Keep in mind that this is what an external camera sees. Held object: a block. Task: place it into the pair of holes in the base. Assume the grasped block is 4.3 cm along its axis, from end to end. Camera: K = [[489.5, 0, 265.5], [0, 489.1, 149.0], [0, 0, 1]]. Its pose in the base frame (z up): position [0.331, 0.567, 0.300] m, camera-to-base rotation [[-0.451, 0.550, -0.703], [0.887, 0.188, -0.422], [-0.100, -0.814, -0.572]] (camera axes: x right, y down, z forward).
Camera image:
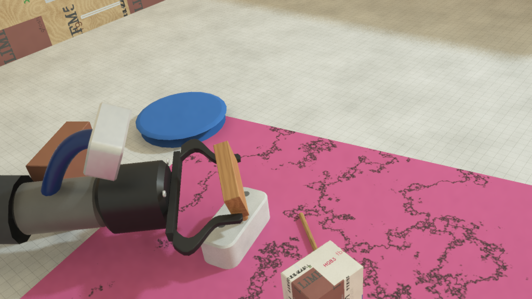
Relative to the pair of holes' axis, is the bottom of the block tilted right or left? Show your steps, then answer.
Bottom at (240, 197)
30 mm back along its center line: (230, 178)
If it were straight, that would be at (235, 169)
The difference has a component of 6.7 px left
At about 1.25 px/mm, that's 6.7 / 1.25 = 5.4 mm
Its tail end leans asin(5.4 / 30) = 10° that way, so its bottom points right
Answer: right
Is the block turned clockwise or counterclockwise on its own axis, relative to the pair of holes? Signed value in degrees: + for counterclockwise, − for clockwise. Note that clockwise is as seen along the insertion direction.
36
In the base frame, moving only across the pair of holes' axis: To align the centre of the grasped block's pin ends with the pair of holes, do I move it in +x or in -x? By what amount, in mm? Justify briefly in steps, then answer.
Move right ≈ -7.0 mm, along [-0.59, 0.81, 0.00]
Move away from the camera ≈ -3.0 mm, along [-0.81, -0.59, 0.00]
x: -7.0 × -0.59 + -3.0 × -0.81 = 6.6 mm
Answer: 6.6 mm +x
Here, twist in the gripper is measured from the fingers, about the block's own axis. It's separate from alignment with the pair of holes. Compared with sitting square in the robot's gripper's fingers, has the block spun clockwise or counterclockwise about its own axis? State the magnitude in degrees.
7° counterclockwise
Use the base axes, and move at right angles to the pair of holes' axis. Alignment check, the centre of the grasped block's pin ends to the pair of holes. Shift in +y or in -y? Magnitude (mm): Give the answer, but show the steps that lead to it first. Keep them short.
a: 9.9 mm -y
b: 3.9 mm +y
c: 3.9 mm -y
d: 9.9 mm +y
Move right ≈ -7.0 mm, along [-0.59, 0.81, 0.00]
Move away from the camera ≈ -3.0 mm, along [-0.81, -0.59, 0.00]
y: -7.0 × 0.81 + -3.0 × -0.59 = -3.9 mm
Answer: c
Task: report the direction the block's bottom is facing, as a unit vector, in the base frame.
[-0.32, -0.02, -0.95]
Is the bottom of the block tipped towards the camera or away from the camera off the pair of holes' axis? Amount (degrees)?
16° away
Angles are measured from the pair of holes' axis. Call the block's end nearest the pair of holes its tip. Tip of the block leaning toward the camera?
No
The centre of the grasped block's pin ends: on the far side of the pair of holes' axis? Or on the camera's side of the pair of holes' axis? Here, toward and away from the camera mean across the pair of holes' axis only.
far side
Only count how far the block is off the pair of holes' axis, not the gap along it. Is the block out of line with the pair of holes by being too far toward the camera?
No
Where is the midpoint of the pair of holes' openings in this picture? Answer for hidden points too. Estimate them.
(233, 208)
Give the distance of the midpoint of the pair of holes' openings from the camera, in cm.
41.8 cm
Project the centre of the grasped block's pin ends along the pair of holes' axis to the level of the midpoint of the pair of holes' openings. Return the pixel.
(241, 204)
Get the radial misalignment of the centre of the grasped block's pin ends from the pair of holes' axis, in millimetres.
7.6
